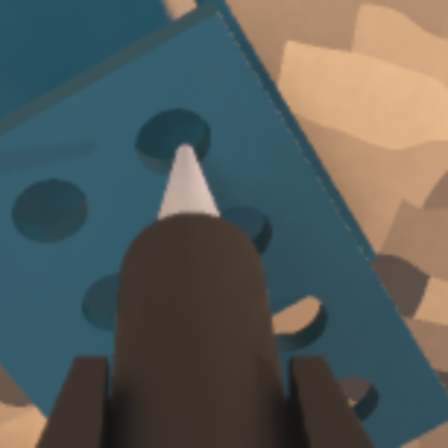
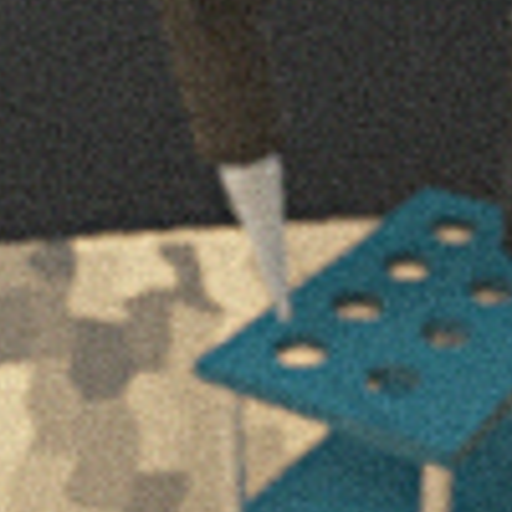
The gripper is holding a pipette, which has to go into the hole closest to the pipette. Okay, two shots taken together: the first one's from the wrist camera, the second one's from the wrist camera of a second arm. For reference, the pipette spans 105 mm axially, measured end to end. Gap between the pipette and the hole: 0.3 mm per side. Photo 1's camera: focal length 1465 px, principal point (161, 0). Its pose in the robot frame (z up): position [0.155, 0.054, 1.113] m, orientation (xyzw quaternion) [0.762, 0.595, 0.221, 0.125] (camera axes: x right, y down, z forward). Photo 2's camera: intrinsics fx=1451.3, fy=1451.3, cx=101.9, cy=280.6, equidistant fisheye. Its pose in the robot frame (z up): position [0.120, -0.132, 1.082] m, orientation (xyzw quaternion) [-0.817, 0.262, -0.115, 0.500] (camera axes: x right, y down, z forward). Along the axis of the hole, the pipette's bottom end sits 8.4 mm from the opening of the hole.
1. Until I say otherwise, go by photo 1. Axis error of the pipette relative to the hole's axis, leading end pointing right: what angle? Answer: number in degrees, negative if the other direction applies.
6
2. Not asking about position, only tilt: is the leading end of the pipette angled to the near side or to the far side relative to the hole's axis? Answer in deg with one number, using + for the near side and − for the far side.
-18
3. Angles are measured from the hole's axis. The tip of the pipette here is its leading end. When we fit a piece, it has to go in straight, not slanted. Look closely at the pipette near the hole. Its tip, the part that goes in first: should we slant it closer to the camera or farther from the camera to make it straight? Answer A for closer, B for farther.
A
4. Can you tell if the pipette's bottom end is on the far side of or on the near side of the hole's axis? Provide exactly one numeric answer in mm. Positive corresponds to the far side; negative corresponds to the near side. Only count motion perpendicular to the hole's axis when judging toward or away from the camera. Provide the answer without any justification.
-4
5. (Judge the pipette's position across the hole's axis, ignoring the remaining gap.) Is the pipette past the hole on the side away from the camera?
No
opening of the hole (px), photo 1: (173, 142)
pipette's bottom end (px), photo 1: (185, 151)
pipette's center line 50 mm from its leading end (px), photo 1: (191, 287)
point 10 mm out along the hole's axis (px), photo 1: (186, 178)
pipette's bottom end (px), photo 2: (285, 317)
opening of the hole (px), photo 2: (302, 348)
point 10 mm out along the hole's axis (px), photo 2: (301, 306)
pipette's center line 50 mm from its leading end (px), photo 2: (241, 128)
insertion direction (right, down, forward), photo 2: [0.07, 0.88, 0.47]
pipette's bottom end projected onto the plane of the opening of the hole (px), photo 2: (286, 352)
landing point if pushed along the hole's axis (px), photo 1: (174, 122)
